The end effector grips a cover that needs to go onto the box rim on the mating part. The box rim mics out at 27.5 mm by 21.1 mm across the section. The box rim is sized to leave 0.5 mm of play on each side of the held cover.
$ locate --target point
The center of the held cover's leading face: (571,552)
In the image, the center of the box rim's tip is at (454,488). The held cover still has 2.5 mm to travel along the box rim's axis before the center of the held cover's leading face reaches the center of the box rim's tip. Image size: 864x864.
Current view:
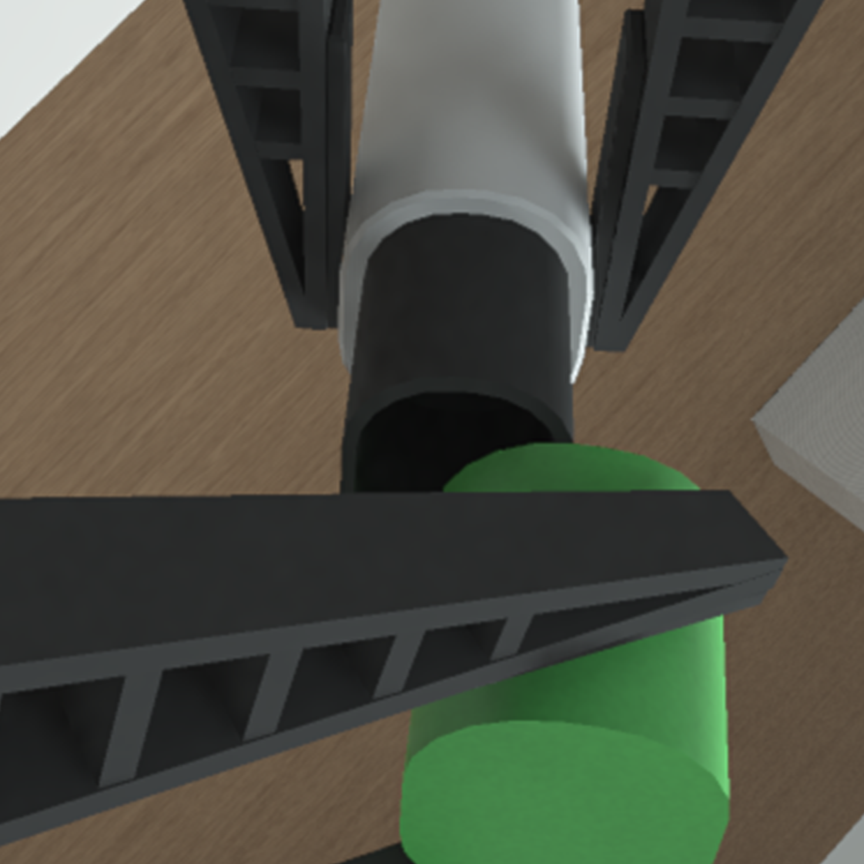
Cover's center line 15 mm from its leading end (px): (564,697)
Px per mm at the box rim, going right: 10.9
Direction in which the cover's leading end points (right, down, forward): [0.13, -0.68, 0.72]
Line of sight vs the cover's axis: 54 degrees
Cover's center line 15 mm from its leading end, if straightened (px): (575,687)
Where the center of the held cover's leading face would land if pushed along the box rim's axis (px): (571,532)

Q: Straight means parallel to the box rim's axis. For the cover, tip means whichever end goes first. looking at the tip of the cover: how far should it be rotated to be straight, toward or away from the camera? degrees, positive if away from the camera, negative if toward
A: +6°

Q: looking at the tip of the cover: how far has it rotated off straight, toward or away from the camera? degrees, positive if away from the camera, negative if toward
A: -6°

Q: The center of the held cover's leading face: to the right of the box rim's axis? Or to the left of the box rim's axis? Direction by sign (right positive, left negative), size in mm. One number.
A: 10.8

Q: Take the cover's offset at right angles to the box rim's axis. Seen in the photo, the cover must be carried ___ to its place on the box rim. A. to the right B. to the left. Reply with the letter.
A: B

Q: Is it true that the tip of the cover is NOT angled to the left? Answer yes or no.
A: yes

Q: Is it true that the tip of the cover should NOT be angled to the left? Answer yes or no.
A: no

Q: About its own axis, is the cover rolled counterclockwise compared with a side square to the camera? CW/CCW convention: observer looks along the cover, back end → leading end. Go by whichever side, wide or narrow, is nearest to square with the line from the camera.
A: No

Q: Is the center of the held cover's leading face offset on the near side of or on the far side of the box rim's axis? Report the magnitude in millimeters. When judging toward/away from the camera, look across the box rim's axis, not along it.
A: 5.6 mm to the far side

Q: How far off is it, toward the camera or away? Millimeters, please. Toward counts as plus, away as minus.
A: -5.6 mm

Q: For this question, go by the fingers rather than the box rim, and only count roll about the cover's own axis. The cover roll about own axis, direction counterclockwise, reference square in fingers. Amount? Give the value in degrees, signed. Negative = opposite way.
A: 12
